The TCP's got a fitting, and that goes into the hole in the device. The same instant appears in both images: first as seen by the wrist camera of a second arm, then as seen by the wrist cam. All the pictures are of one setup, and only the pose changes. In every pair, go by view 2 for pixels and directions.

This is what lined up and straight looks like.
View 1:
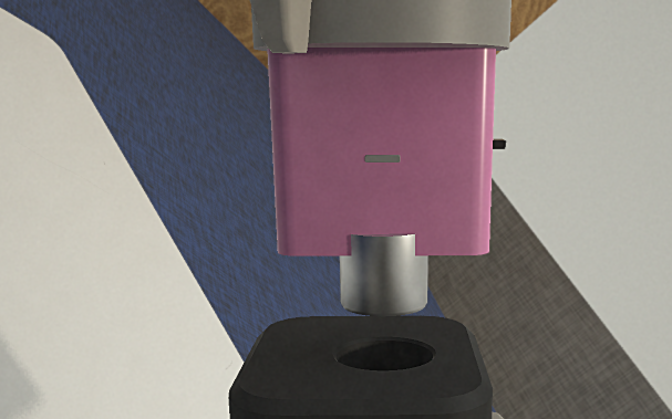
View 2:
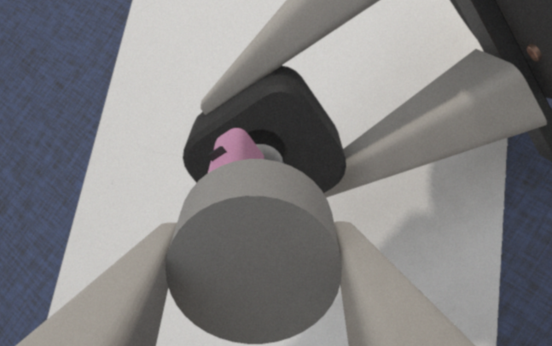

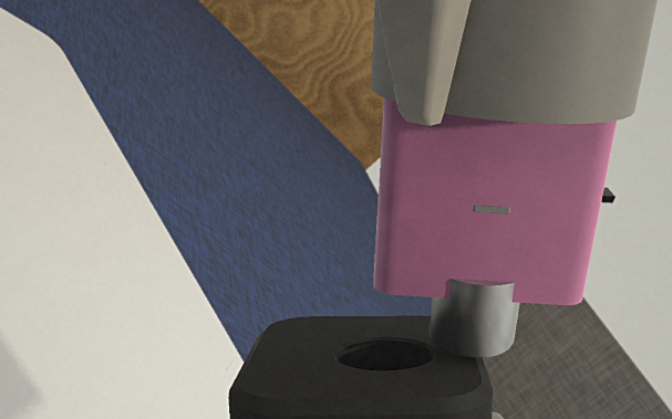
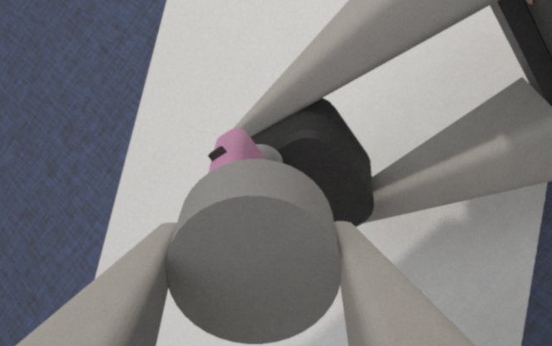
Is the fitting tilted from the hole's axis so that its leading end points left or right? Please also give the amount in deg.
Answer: 4 deg left
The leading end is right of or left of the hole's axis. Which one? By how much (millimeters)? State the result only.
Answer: 8.9 mm left
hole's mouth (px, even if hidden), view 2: x=288, y=193
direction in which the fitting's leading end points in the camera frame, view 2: [-0.02, -0.41, 0.91]

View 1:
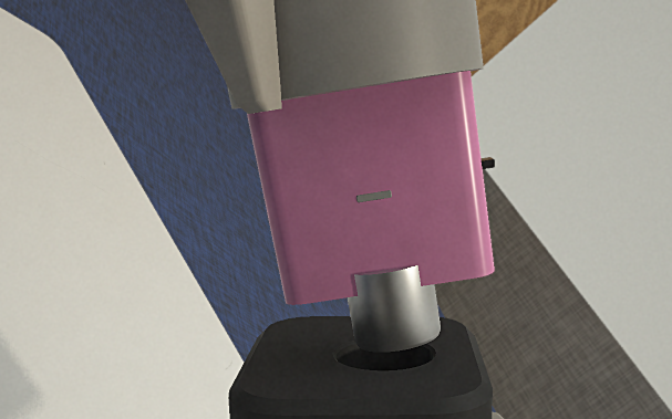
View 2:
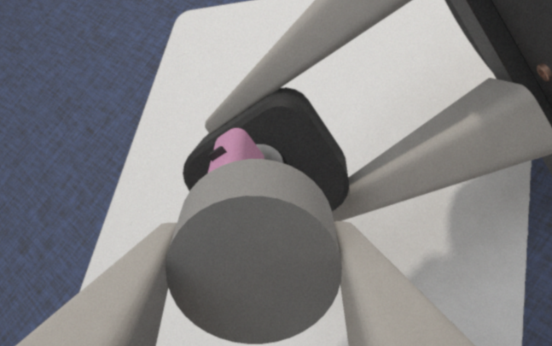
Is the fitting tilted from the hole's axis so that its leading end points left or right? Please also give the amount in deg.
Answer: 7 deg left
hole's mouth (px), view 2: x=261, y=171
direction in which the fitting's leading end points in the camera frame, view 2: [-0.02, -0.41, 0.91]

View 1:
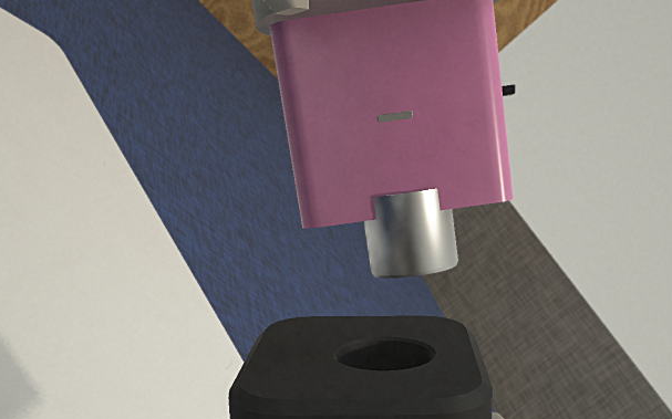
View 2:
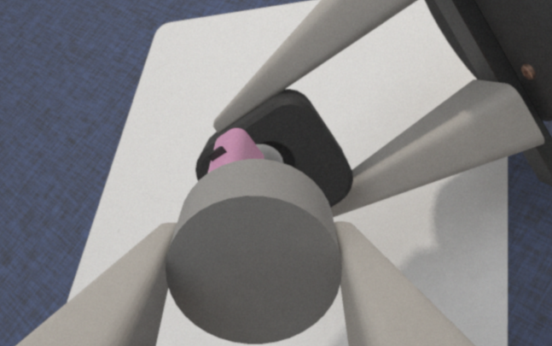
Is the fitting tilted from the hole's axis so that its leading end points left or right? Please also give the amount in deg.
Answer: 0 deg
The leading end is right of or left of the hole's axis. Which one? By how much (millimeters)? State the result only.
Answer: 2.7 mm left
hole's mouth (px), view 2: x=270, y=166
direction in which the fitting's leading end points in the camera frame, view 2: [-0.02, -0.41, 0.91]

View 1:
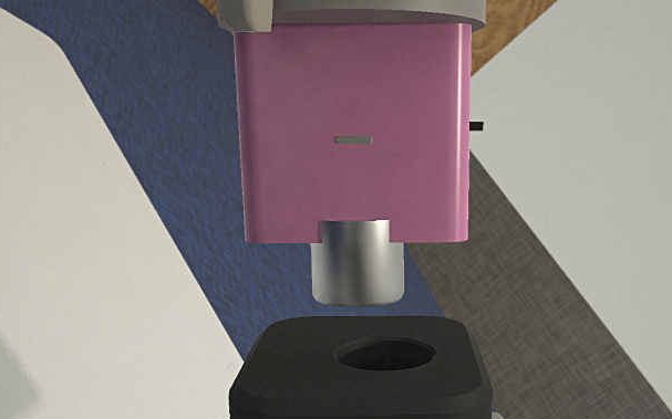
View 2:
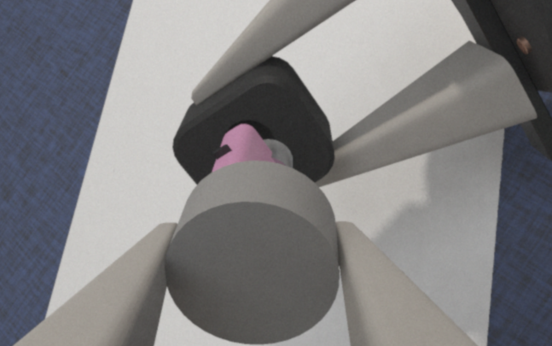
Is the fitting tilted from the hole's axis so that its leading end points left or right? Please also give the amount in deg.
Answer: 2 deg right
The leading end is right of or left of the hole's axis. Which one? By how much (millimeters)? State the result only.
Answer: 5.9 mm right
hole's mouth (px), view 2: x=249, y=145
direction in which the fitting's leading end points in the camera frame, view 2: [0.03, -0.45, 0.89]

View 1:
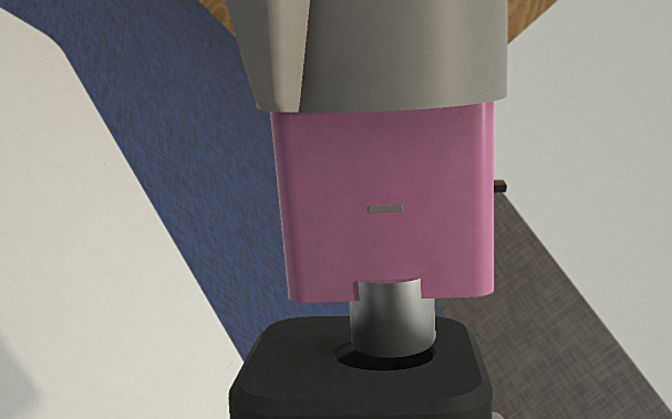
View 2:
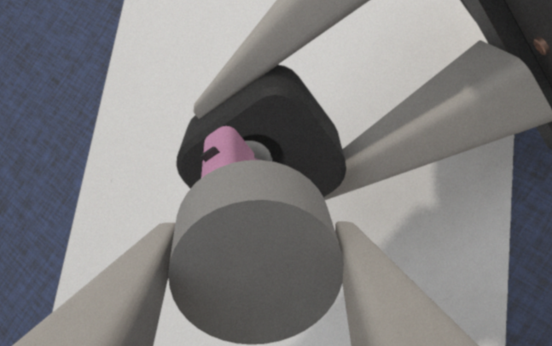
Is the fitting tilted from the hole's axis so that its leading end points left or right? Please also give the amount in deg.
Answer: 4 deg left
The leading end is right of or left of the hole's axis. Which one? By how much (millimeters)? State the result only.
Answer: 2.3 mm left
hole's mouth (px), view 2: x=257, y=159
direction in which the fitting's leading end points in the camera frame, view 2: [-0.10, -0.44, 0.89]
